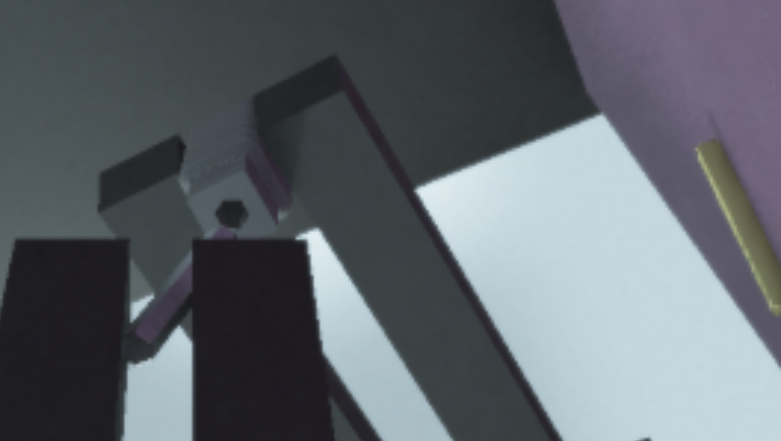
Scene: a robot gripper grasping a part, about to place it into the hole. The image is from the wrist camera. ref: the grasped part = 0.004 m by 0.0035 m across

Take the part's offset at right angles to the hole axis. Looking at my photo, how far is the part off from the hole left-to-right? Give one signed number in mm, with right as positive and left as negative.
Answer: -0.7 mm
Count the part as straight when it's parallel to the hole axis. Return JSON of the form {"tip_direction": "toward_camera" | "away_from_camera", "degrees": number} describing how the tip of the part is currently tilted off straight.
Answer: {"tip_direction": "away_from_camera", "degrees": 4}
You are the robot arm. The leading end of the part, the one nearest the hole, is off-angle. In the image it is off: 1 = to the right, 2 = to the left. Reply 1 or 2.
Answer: 1
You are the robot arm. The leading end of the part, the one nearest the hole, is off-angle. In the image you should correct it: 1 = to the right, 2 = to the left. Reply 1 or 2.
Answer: 2
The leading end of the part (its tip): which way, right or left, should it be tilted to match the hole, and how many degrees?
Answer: Left, 11°
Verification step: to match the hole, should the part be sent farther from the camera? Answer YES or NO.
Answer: YES
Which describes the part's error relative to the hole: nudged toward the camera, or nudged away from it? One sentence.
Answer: It's nudged toward the camera.
